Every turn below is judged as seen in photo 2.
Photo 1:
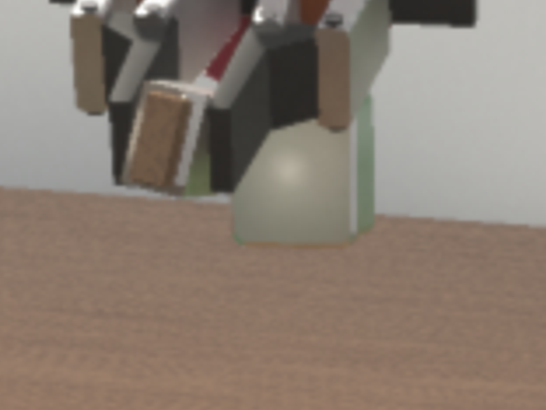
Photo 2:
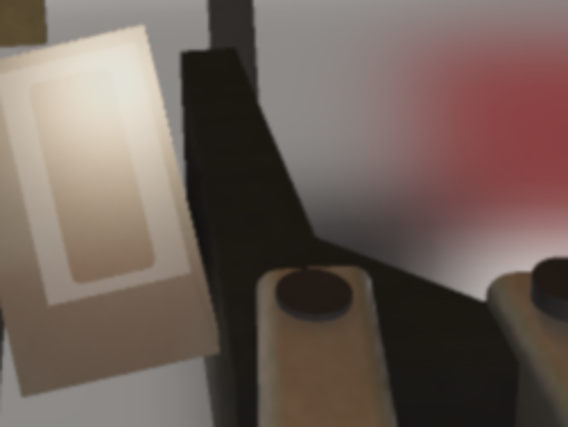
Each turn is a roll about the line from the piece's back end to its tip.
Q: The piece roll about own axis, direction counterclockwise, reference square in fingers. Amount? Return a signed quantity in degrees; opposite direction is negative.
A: 10
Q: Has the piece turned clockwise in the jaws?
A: no
